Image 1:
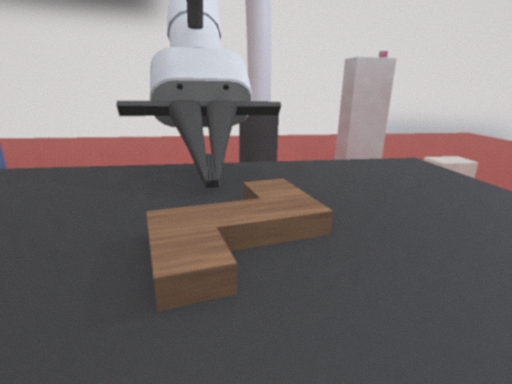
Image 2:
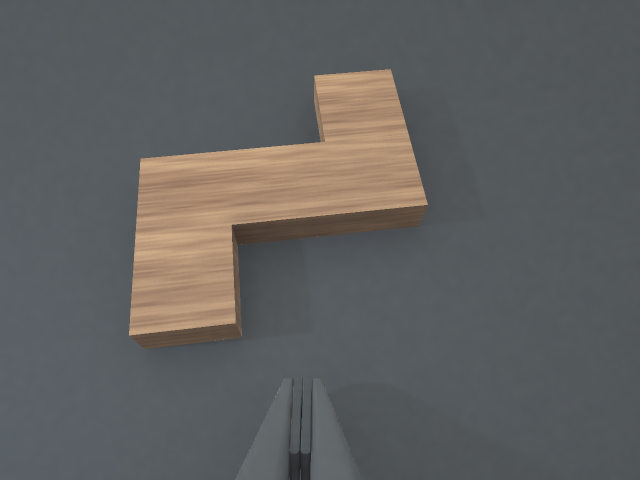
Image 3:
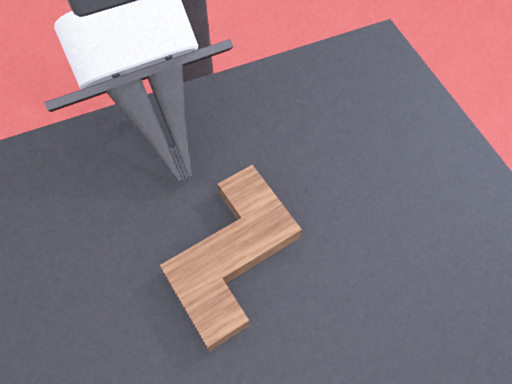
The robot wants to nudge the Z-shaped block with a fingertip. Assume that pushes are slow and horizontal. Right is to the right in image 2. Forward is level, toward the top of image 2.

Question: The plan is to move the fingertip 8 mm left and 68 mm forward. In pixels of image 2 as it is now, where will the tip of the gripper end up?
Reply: [281, 173]

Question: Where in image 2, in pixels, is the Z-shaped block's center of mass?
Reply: [281, 192]

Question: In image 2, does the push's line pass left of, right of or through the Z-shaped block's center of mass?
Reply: Through it

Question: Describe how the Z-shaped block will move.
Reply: It slides along with almost no turn.

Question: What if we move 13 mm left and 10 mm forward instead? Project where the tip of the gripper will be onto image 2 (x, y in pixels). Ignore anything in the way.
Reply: [252, 351]
